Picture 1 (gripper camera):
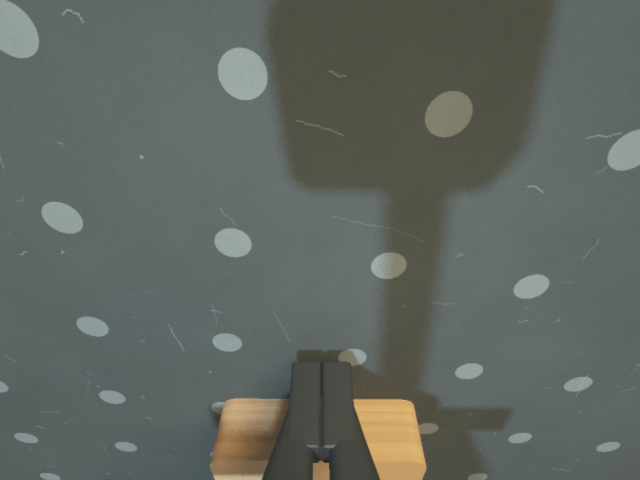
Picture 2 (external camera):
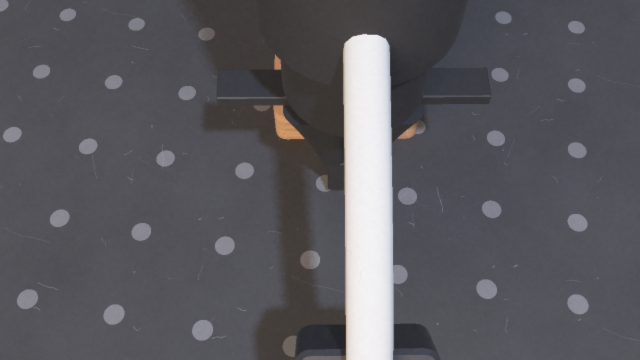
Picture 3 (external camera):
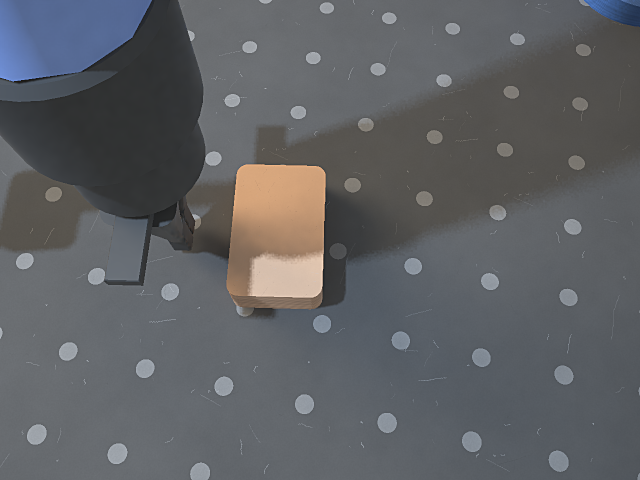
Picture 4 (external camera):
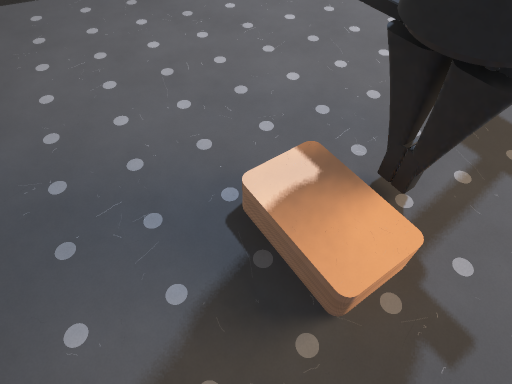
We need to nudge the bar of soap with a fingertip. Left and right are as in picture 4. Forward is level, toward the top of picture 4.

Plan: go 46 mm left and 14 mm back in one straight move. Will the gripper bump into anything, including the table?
Yes
